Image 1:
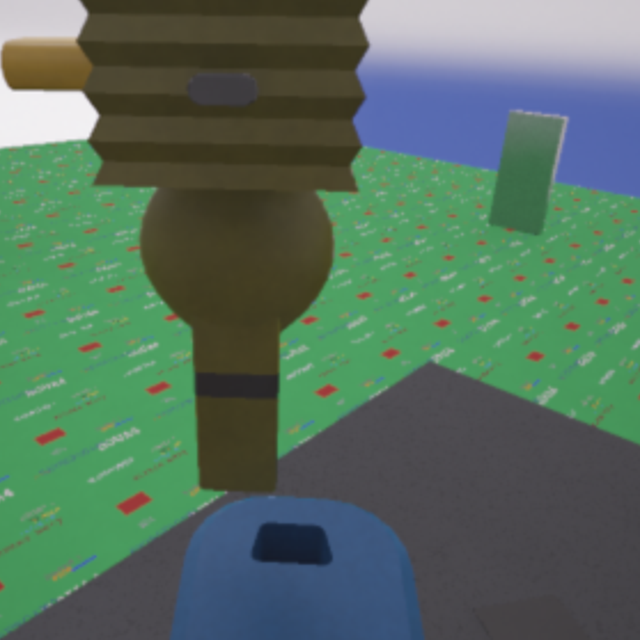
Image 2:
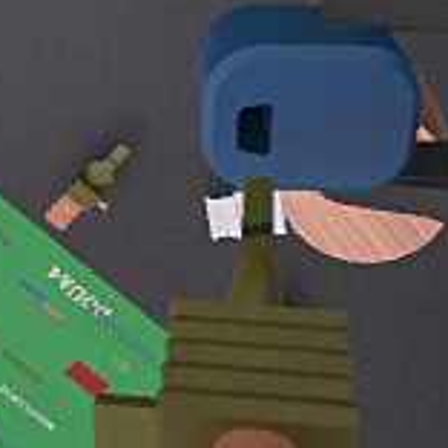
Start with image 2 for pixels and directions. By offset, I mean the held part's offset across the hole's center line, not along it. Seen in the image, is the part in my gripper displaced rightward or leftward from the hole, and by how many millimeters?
Leftward, 0.9 mm

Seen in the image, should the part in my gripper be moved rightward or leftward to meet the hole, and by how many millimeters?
Rightward, 0.9 mm

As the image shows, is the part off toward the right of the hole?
No

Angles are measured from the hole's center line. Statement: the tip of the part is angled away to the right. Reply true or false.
true

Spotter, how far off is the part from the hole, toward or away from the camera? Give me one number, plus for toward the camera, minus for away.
-4.7 mm

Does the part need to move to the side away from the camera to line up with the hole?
No

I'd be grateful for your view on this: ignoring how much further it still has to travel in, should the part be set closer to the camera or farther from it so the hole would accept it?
closer
